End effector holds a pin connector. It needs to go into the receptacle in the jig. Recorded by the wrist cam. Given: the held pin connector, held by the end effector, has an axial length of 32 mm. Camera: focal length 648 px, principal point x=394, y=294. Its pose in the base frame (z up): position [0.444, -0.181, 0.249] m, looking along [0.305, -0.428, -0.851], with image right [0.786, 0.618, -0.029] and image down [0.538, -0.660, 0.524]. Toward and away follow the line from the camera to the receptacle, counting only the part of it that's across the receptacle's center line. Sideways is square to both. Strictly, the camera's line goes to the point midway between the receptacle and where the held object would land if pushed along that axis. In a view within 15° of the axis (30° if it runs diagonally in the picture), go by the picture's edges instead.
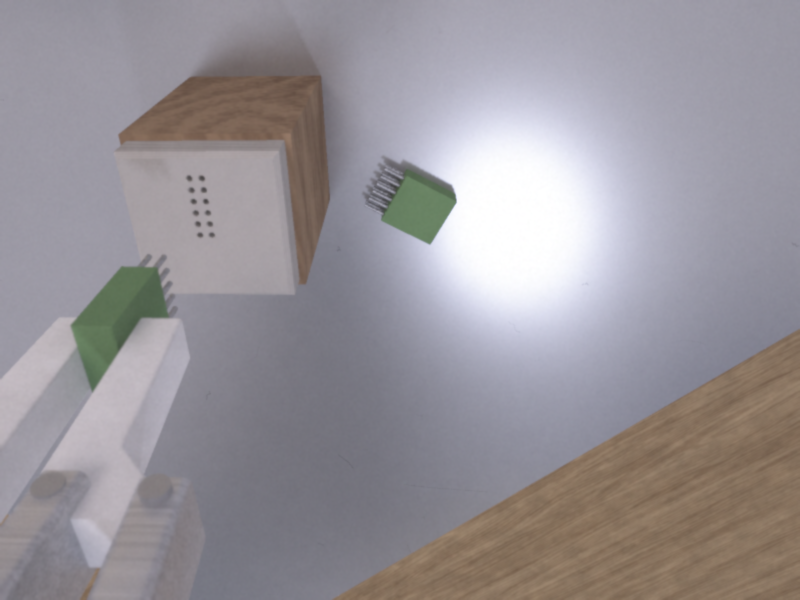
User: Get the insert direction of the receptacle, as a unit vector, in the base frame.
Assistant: [0.00, 0.00, -1.00]

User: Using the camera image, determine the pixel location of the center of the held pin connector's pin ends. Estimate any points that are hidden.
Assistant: x=164, y=289

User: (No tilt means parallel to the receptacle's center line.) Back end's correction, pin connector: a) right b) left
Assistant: a

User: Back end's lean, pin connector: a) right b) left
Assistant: b

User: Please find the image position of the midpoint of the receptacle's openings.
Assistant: x=200, y=207

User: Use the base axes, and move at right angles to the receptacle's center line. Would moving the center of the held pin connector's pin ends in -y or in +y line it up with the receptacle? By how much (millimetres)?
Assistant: +y, 1.7 mm

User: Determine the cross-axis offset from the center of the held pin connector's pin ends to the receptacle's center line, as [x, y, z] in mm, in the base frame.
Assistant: [-3.6, 1.7, 0.0]

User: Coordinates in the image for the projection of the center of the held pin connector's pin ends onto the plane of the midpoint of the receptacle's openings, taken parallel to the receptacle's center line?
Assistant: x=209, y=219

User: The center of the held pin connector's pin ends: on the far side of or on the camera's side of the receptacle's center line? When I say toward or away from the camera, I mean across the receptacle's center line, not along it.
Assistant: far side

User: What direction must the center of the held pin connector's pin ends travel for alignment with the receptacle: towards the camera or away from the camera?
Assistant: towards

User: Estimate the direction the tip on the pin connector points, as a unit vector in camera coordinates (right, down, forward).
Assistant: [0.07, -0.52, 0.85]

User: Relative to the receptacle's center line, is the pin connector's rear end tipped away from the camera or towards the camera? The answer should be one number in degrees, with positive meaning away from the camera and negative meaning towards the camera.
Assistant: +1

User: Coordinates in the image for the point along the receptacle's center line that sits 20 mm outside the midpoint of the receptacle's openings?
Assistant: x=178, y=239

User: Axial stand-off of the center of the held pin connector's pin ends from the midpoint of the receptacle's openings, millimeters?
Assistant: 39.0 mm

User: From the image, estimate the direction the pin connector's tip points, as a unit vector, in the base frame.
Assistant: [0.03, 0.02, -1.00]
